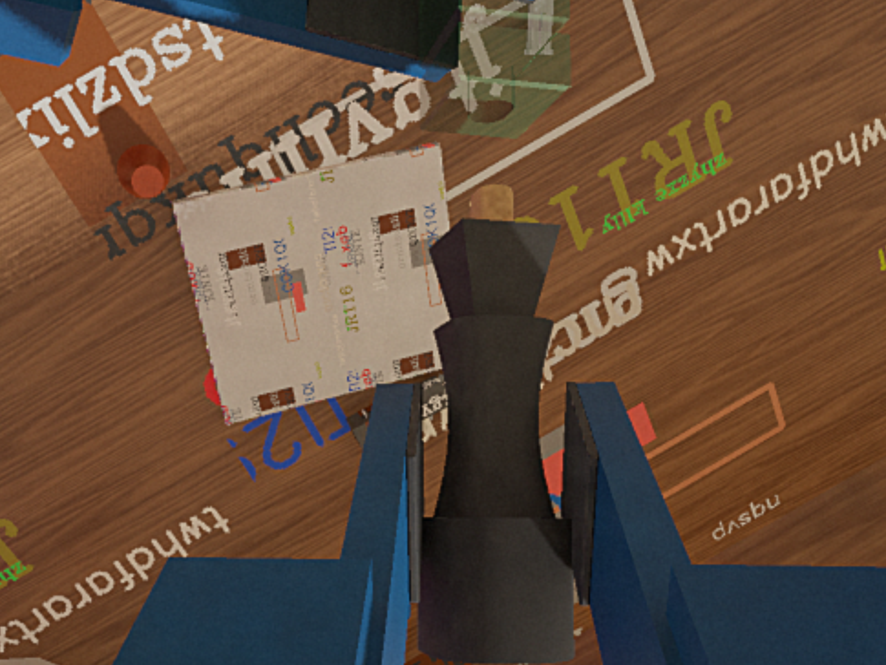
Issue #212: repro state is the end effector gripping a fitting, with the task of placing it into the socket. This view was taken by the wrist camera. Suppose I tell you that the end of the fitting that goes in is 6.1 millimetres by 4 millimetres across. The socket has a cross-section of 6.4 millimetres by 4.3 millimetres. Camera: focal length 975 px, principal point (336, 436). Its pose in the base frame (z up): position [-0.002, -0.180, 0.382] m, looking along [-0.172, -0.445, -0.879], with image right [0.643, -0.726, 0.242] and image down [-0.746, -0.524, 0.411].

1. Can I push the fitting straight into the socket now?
Yes. It's lined up and straight, so slide it straight in.

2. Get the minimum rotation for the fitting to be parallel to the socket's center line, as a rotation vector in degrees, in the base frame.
[0, 0, 0]

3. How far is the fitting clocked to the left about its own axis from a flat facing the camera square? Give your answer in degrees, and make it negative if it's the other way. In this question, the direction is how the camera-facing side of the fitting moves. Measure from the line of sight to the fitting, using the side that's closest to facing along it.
-21

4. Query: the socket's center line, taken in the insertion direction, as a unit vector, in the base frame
[0.74, 0.48, -0.48]

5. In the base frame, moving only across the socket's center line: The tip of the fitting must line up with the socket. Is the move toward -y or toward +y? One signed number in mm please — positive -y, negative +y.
0

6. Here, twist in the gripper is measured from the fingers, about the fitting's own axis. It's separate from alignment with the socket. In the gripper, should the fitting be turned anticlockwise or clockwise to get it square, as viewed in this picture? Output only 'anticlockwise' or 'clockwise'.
anticlockwise

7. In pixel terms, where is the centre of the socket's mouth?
(490, 111)

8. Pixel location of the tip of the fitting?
(491, 192)

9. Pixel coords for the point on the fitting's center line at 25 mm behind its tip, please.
(492, 416)

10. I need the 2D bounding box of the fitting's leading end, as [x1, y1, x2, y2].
[472, 184, 511, 200]

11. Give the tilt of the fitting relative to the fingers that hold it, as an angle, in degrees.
62

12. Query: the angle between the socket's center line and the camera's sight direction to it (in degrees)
67

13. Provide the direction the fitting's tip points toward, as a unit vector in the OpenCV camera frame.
[0.01, -1.00, 0.08]

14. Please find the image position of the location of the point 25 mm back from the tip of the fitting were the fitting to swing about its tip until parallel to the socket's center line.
(492, 416)

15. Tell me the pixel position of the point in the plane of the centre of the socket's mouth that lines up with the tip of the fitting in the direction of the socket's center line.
(491, 111)
